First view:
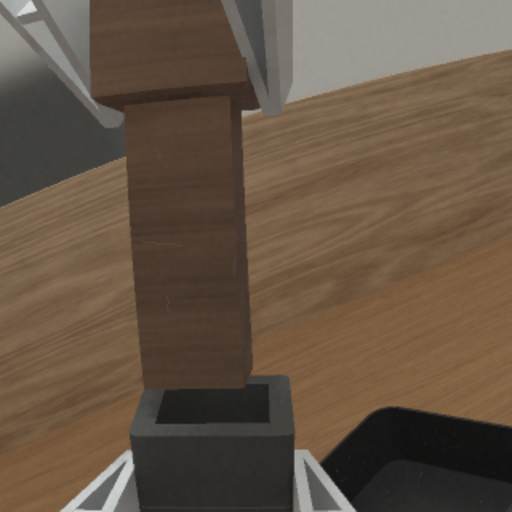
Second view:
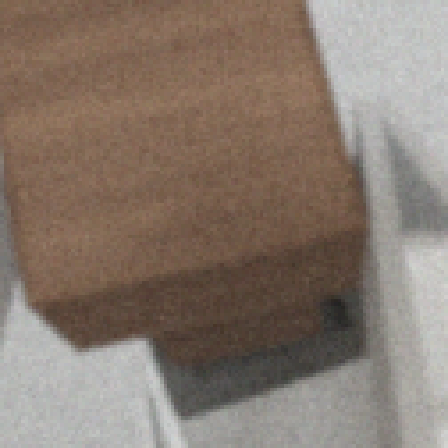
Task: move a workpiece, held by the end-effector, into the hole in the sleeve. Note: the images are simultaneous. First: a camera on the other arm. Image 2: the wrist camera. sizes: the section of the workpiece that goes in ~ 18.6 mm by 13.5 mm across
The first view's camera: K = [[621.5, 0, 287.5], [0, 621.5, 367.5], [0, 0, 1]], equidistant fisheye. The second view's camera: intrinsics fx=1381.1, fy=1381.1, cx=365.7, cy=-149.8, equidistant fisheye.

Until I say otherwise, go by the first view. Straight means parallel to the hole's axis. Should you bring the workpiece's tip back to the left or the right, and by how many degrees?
The left, 2°

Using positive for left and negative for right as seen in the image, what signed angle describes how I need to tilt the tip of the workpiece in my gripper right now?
2°

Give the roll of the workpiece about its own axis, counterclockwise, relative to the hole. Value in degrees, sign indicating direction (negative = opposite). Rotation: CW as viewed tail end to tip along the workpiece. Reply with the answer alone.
-6

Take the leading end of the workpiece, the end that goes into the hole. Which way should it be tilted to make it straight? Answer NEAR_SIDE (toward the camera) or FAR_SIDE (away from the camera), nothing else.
FAR_SIDE

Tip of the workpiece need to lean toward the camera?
No

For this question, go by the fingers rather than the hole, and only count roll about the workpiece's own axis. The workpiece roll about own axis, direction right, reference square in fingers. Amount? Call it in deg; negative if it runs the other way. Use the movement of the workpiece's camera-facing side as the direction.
13
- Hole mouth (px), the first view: (214, 402)
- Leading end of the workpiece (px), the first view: (200, 378)
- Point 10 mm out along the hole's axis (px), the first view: (212, 355)
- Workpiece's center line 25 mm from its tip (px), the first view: (191, 246)
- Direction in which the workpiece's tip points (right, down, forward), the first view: [0.04, 0.96, 0.27]
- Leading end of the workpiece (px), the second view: (236, 301)
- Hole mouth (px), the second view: (253, 296)
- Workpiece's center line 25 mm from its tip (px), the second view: (217, 254)
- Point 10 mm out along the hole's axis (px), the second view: (255, 291)
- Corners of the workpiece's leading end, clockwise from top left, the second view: (152, 267), (295, 233), (321, 334), (175, 368)
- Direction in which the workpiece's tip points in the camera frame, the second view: [-0.01, 0.51, 0.86]
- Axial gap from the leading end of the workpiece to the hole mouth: 5 mm
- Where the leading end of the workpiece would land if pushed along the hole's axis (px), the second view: (235, 303)
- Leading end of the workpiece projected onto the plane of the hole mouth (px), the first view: (201, 403)
